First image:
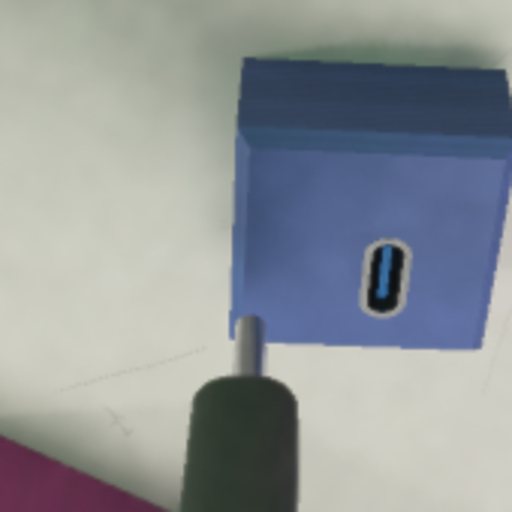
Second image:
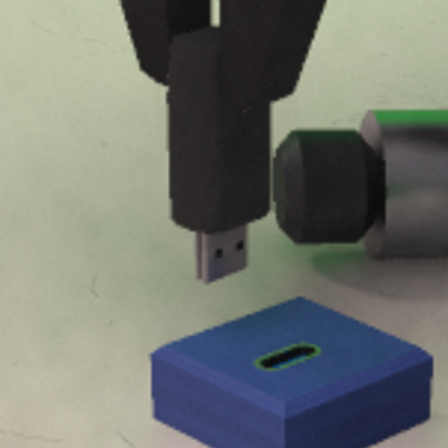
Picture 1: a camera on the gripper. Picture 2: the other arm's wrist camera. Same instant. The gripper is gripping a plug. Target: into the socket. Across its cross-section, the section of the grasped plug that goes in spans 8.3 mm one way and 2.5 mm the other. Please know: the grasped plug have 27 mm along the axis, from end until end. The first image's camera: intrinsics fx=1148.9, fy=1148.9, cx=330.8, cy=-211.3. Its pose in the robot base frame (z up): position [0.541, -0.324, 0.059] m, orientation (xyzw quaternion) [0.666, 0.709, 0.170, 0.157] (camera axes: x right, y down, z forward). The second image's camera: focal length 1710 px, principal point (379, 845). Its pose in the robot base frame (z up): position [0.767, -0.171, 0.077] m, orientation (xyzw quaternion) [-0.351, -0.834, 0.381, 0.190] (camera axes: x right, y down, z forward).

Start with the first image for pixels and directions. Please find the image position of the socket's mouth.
(385, 278)

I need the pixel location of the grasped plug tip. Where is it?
(252, 346)

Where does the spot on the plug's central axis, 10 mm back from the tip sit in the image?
(244, 464)

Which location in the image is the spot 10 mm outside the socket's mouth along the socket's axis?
(391, 381)

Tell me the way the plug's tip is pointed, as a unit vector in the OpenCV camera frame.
[0.00, -0.45, 0.89]

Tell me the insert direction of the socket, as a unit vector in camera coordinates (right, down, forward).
[0.00, -0.45, 0.89]

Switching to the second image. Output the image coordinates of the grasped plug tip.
(222, 273)

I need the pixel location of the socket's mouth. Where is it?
(287, 357)

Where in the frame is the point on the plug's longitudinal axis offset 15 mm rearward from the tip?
(220, 148)

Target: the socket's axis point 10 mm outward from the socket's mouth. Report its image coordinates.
(289, 277)

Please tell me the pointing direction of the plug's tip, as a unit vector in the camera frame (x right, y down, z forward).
[-0.05, 0.77, 0.64]

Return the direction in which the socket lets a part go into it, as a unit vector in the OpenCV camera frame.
[-0.05, 0.77, 0.64]

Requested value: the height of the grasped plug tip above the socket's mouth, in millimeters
7.1 mm

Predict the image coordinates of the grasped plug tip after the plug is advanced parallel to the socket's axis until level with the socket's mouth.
(222, 328)

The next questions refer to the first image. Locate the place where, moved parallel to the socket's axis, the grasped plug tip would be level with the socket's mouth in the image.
(257, 276)

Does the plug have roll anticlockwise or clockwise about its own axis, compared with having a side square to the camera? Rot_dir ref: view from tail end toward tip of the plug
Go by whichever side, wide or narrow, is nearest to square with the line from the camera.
anticlockwise

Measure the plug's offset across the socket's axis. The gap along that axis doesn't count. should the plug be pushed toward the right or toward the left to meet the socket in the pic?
toward the right

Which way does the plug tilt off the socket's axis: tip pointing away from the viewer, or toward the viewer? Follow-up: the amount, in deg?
0°
